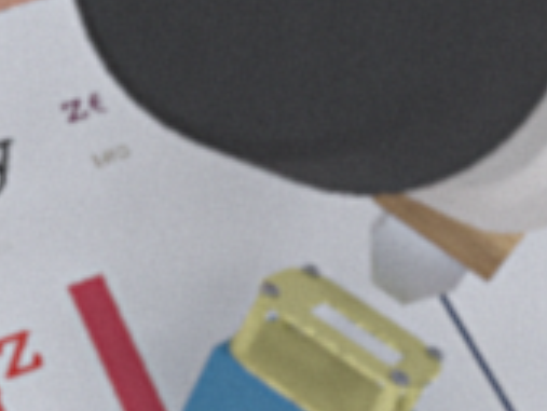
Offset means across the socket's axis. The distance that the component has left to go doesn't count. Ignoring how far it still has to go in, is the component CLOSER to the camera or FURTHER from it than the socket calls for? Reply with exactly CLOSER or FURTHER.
FURTHER
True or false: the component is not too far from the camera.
False
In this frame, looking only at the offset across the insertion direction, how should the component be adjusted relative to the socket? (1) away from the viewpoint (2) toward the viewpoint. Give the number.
2
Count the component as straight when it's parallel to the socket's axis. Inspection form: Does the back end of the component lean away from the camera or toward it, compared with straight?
The back end leans 15° away from the camera.
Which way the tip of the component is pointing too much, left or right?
It points too much to the left.
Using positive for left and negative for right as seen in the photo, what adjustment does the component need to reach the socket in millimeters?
+1.9 mm
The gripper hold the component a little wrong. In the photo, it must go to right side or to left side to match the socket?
Left side
